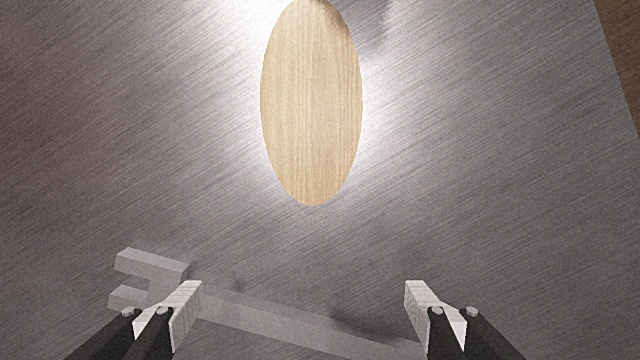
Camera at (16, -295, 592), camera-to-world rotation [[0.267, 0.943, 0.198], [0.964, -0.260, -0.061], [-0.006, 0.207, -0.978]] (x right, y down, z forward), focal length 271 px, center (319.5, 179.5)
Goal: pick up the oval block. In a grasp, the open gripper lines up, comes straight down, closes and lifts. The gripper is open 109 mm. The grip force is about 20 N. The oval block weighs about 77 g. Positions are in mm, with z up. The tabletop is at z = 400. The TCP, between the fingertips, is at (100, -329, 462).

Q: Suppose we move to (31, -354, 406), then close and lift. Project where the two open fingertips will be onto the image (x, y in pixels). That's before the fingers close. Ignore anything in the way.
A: (169, 168) and (325, 167)

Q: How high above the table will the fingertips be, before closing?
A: 6 mm

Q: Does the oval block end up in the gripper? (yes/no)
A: no
